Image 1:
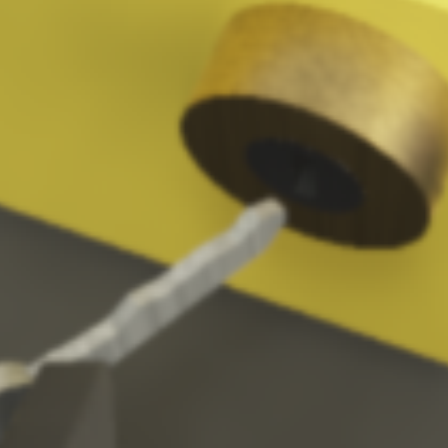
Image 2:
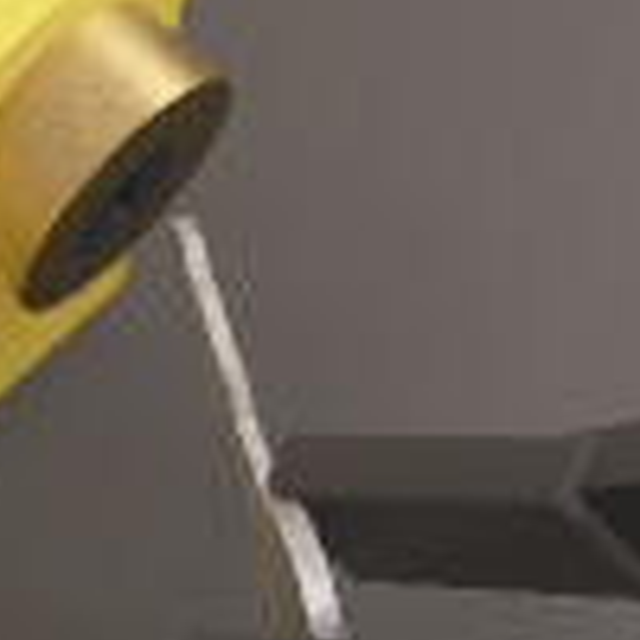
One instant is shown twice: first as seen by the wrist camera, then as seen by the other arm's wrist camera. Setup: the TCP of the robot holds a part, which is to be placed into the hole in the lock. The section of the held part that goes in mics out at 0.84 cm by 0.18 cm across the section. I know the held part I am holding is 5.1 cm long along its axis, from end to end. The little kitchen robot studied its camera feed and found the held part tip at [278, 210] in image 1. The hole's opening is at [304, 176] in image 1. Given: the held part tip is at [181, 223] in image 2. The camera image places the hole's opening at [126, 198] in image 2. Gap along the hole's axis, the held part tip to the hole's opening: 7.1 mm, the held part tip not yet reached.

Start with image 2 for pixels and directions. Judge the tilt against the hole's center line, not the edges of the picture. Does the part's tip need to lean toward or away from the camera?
It needs to lean toward the camera.
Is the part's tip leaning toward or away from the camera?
It's leaning away from the camera.
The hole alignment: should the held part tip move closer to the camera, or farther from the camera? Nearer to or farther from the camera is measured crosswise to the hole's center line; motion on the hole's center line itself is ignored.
farther
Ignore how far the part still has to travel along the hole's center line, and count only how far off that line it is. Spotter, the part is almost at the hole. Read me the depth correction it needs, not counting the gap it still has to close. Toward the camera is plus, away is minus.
-4.3 mm
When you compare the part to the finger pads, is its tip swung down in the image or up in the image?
up
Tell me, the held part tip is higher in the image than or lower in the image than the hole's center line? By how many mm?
higher, 1.8 mm
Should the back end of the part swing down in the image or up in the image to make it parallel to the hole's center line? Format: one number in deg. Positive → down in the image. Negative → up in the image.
-27
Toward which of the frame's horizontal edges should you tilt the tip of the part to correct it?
Toward the bottom edge
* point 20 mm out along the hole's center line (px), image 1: [236, 330]
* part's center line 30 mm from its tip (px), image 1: [53, 377]
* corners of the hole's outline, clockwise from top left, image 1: [292, 152], [314, 159], [315, 199], [294, 191]
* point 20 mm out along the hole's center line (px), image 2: [268, 329]
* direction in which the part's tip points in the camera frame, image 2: [-0.24, -0.94, 0.24]
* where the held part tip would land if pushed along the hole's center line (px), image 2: [130, 176]
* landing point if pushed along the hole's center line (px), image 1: [303, 155]
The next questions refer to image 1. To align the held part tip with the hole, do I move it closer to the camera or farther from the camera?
farther
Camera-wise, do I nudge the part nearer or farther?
farther
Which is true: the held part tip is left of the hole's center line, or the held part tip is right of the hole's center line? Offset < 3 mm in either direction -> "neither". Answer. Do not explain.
neither
